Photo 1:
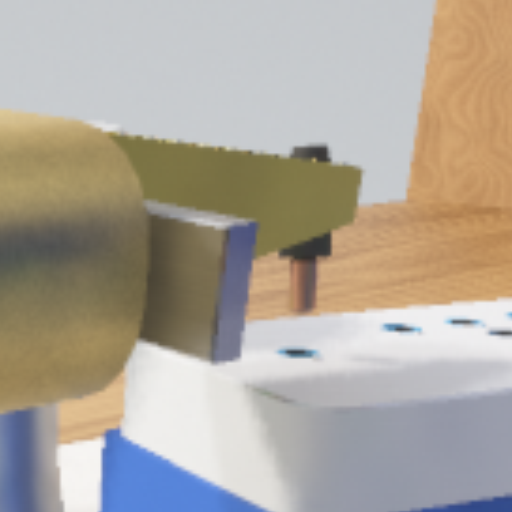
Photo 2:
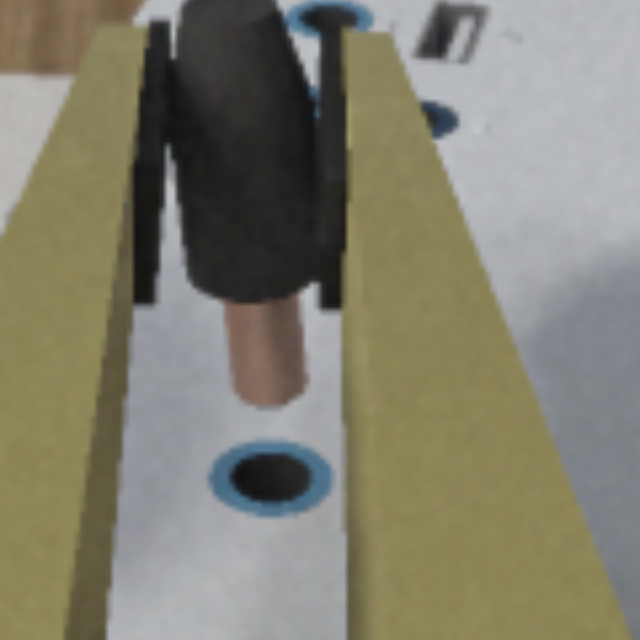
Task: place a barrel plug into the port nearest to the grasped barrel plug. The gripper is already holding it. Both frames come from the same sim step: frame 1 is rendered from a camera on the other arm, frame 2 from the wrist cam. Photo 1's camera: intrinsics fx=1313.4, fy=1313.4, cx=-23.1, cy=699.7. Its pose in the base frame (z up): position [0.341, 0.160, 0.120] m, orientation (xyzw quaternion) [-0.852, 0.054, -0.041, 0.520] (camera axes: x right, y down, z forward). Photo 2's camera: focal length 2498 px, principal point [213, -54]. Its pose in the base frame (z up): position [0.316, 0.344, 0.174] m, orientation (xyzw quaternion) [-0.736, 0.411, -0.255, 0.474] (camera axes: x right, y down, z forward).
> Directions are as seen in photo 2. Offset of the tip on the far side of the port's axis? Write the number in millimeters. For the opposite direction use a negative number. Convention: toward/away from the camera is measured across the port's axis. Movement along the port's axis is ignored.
-0.9

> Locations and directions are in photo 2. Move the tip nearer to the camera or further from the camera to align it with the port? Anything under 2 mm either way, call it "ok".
ok

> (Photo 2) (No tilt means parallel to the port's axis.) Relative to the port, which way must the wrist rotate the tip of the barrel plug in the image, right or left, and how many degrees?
Left, 5.1 degrees

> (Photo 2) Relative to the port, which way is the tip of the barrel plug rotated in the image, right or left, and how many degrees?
Right, 5.1 degrees

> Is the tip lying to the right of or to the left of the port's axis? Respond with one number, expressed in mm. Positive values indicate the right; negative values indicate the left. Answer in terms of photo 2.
0.1
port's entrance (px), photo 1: [299, 353]
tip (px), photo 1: [301, 313]
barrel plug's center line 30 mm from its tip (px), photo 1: [310, 153]
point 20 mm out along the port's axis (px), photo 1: [311, 251]
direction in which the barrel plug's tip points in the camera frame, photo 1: [0.04, 0.92, 0.39]
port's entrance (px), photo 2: [271, 477]
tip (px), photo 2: [271, 393]
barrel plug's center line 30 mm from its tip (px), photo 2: [230, 22]
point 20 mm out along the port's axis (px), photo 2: [270, 245]
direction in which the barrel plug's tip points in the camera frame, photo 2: [0.10, 0.90, 0.42]
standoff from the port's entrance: 8.1 mm
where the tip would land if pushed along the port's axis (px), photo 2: [272, 485]
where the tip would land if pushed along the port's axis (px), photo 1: [296, 353]
